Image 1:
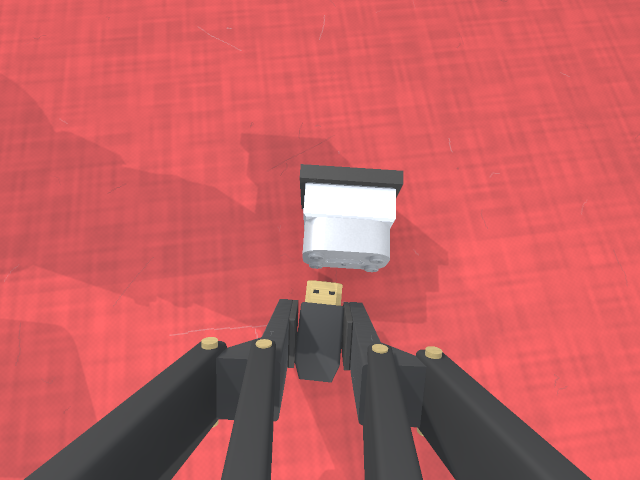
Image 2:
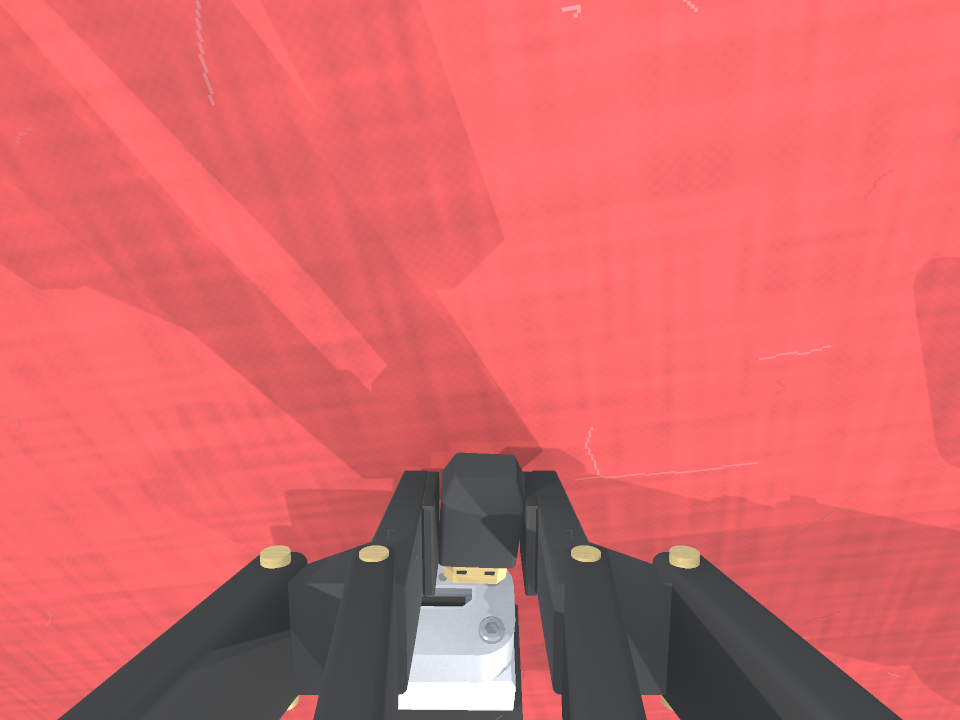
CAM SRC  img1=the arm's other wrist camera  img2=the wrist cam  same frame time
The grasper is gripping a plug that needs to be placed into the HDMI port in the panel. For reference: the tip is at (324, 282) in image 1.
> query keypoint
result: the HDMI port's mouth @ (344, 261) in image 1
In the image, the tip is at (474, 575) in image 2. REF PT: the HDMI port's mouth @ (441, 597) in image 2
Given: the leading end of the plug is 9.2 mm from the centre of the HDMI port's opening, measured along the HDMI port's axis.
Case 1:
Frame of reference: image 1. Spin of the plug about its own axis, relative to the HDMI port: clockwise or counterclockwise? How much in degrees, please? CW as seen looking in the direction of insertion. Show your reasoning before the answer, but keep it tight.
Across its tip, its midline runs from (307, 280) to (342, 284)
Matched to the HDMI port, that would run from (307, 280) to (342, 284)
So it's rolled about 0°
=> 0°
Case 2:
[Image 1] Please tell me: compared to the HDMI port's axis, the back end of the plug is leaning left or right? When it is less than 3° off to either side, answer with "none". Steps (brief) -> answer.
Tip at (324, 282)
30 mm back along its center line: (317, 361)
If it were straight, that would be at (320, 361)
The difference has a component of 3.4 px left
At about 2.68 px/mm, that's 3.4 / 2.68 = 1.3 mm
Its back end leans asin(1.3 / 30) = 2° that way, so its tip points right
=> none
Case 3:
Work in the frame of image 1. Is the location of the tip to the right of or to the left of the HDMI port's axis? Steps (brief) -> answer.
Tip at (324, 282), HDMI port at (344, 261)
Gap along the axis ≈ 9.2 mm
Pushed straight in, it lands at (326, 260)
Its miss has a component of 18.7 px left
Scale that way ≈ 2.48 px/mm
Offset = 18.7 / 2.48 = 7.5 mm
=> left
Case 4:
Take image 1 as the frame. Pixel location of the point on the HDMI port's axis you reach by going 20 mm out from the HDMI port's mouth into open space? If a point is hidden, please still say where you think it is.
(342, 311)
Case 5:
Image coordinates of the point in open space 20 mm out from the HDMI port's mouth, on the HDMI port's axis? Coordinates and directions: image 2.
(440, 546)
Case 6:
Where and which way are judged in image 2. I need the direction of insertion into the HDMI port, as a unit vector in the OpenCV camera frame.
[-0.02, 0.76, 0.65]
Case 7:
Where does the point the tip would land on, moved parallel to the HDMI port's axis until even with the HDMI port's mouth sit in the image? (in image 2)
(474, 597)
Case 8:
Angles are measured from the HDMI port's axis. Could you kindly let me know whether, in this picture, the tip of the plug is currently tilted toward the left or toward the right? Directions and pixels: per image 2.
The tip is tilted toward the left.
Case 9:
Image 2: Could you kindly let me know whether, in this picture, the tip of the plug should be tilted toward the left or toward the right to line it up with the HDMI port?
The tip should be tilted toward the right.
